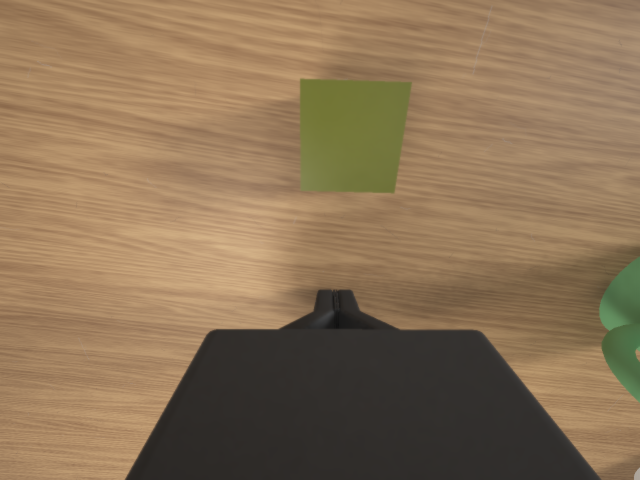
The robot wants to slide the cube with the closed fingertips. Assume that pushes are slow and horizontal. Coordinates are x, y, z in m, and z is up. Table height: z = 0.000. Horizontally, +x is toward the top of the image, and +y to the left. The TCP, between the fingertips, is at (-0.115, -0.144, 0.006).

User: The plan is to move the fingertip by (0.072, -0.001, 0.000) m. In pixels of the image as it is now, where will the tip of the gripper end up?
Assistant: (342, 167)

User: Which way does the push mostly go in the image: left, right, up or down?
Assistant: up

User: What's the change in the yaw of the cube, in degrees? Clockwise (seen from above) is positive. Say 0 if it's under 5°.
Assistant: 0
